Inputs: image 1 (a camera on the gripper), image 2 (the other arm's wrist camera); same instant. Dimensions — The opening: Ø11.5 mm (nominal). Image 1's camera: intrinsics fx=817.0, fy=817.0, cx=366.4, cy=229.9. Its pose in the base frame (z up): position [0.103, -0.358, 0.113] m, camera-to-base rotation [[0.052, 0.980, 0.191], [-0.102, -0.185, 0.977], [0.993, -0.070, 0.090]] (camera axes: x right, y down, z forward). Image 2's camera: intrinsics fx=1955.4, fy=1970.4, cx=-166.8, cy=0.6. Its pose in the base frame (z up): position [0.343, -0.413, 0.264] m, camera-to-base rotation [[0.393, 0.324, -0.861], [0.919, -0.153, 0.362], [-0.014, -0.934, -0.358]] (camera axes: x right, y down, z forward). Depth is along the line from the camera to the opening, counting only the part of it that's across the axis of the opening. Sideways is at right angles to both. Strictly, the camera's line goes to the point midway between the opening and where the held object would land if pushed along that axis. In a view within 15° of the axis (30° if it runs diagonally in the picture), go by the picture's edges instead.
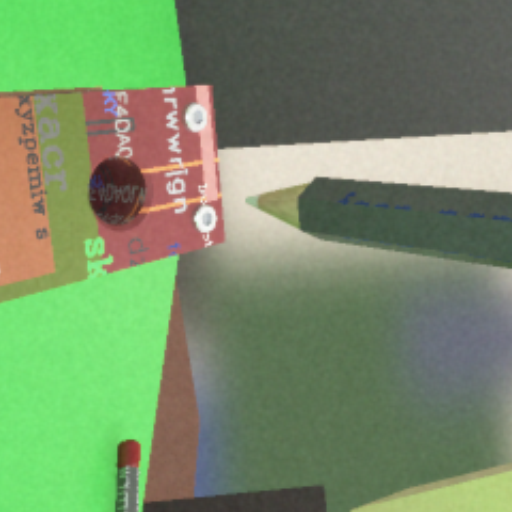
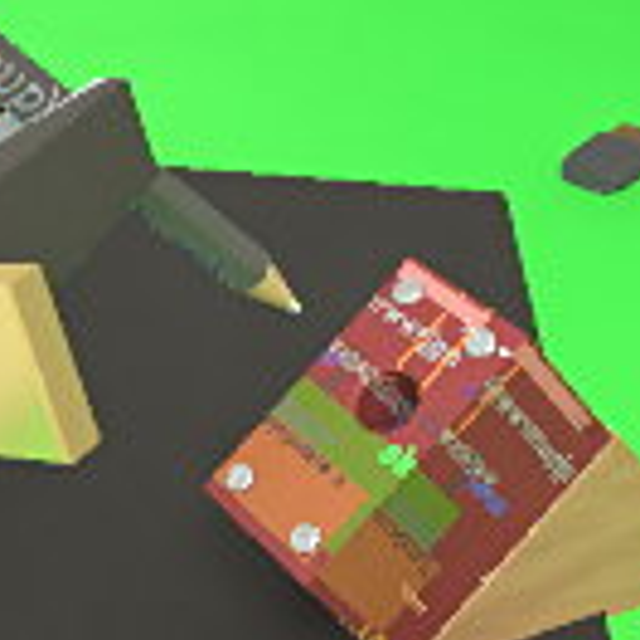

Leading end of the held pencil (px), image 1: [247, 200]
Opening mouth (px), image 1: [121, 191]
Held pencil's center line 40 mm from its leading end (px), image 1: [480, 227]
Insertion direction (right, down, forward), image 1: [-0.81, -0.07, 0.58]
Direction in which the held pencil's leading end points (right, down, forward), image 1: [-0.76, -0.10, 0.65]
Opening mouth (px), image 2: [384, 399]
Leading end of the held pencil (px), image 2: [298, 310]
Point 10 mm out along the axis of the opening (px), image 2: [355, 369]
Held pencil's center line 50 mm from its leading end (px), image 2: [110, 157]
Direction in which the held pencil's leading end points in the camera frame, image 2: [0.67, 0.52, 0.52]
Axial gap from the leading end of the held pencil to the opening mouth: 28.7 mm
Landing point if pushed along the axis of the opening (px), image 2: [384, 400]
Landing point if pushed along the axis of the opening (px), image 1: [120, 191]
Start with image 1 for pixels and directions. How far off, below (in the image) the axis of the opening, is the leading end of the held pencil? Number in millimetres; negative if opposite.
+0.1
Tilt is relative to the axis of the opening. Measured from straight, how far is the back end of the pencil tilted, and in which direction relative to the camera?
5°, toward the camera
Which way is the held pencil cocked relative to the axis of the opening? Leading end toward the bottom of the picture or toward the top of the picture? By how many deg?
Up, 2°
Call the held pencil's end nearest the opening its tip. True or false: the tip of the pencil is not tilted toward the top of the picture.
False
